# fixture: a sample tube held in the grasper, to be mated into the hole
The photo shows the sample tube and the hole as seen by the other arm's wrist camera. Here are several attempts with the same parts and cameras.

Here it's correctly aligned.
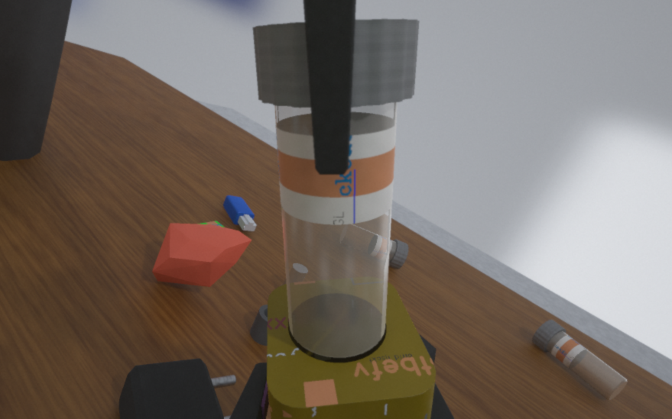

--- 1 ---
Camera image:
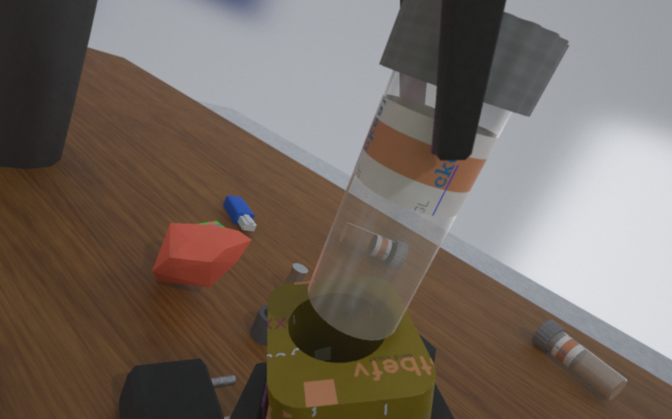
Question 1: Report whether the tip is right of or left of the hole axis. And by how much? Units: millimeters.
Right, 3.7 mm
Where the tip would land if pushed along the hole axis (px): (351, 317)

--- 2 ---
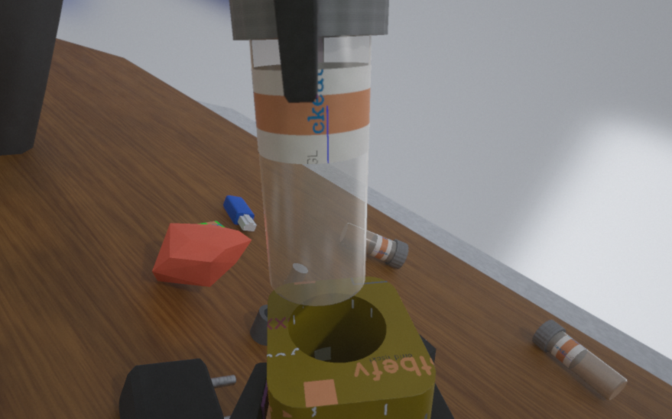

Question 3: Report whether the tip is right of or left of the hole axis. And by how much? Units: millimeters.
Left, 4.7 mm
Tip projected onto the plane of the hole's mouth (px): (318, 312)

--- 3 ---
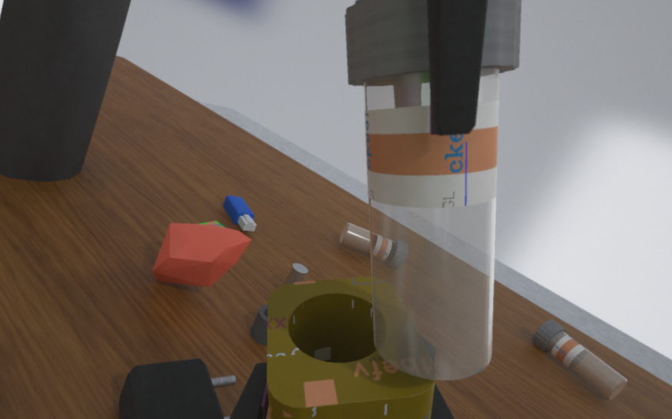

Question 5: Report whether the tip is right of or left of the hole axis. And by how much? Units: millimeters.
Right, 21.4 mm
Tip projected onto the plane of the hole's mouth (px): (428, 360)

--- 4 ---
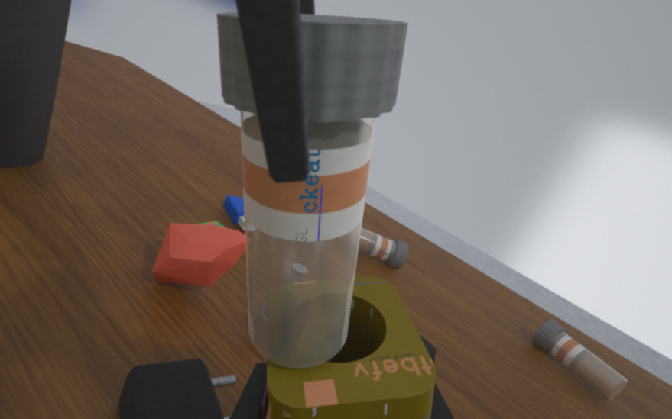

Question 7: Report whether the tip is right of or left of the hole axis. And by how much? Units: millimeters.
Left, 9.6 mm
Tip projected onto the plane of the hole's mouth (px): (298, 332)

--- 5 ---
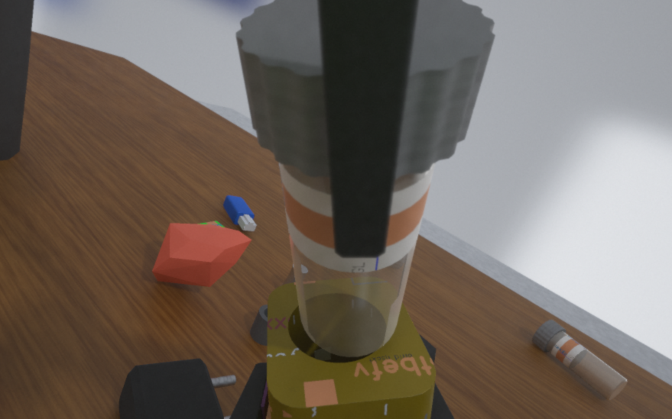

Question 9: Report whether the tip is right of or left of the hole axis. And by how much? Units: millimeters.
Right, 2.8 mm
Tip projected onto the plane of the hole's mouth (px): (348, 323)

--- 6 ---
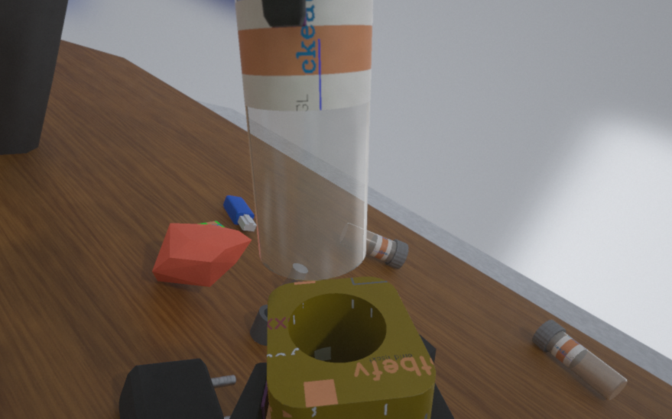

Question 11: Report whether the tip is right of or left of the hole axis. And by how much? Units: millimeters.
Left, 5.4 mm
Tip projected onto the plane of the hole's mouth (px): (315, 328)

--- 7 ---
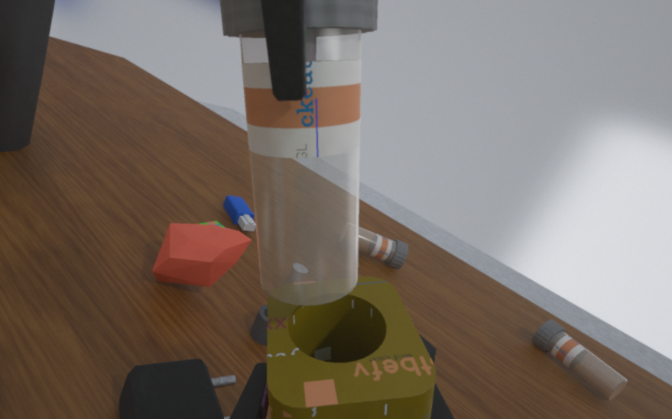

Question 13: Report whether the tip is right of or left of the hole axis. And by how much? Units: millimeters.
Left, 6.6 mm
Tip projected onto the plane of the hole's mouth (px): (310, 316)
